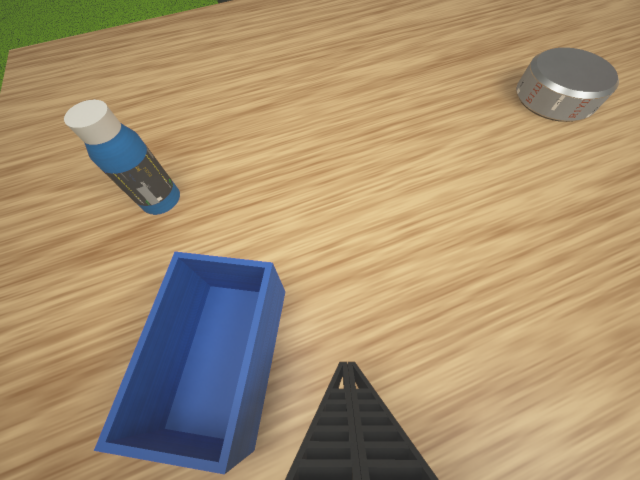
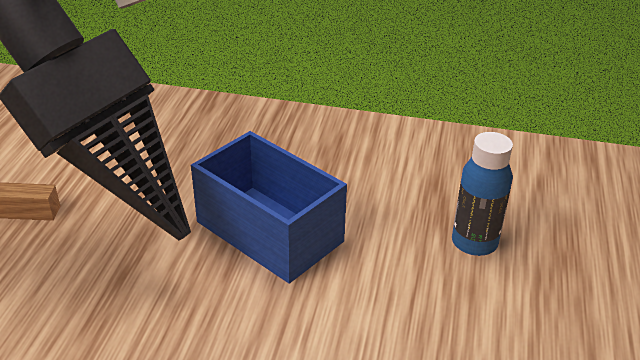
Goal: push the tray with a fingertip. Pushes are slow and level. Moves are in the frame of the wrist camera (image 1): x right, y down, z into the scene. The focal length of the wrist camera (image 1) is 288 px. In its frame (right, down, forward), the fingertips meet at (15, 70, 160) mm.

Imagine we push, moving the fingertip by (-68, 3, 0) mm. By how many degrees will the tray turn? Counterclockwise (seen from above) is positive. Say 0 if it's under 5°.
-16

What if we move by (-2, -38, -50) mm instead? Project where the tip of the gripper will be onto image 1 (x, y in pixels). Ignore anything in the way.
(353, 324)

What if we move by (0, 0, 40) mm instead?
(341, 341)

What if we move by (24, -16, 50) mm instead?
(374, 314)
